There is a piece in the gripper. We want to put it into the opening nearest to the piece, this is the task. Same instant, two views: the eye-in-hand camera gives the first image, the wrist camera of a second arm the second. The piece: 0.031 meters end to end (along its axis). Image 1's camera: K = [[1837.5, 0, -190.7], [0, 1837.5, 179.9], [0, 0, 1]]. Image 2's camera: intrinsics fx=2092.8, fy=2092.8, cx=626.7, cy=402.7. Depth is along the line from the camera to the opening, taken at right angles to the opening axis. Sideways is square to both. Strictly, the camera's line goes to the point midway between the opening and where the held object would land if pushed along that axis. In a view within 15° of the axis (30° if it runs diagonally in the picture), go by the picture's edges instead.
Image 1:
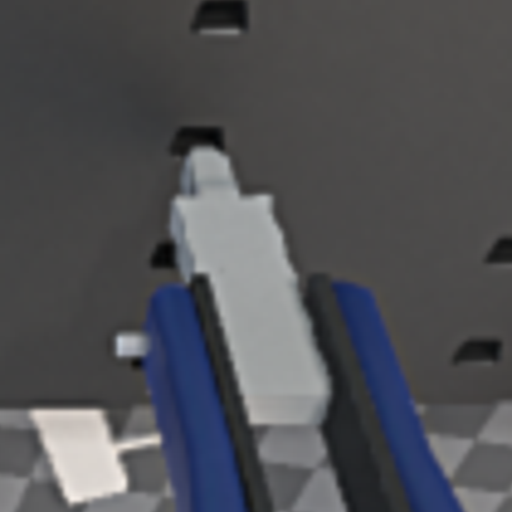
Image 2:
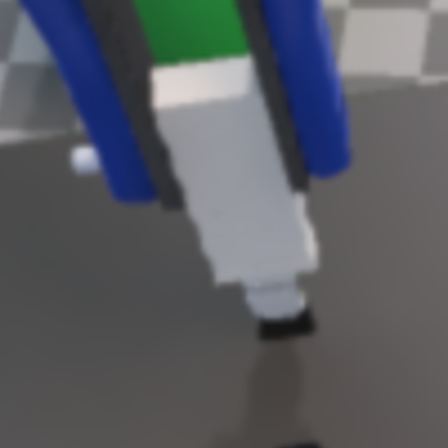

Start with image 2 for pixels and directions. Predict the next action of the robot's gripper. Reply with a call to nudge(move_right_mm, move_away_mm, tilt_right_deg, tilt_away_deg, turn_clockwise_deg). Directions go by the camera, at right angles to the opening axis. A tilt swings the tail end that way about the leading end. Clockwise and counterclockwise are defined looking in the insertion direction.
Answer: nudge(0.0, 0.0, 0, 0, 0)
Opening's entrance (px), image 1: (197, 142)
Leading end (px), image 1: (201, 154)
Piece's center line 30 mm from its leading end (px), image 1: (275, 401)
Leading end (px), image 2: (281, 309)
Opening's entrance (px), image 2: (285, 320)
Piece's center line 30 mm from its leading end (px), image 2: (209, 88)
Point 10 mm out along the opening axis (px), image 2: (264, 255)
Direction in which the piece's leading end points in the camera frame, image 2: [0.03, 0.49, 0.87]
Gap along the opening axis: 1.8 mm
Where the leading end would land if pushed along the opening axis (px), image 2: (285, 320)
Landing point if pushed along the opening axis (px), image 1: (197, 142)
